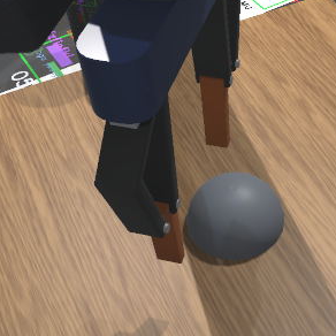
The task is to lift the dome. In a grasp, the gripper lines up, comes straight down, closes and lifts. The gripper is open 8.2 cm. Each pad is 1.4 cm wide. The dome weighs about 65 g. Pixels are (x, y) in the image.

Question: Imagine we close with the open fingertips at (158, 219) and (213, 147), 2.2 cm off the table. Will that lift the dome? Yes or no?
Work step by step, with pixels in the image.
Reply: Way in: clear.
Between the pads: nothing. They close 0.5 cm to the side of it.
Answer: No
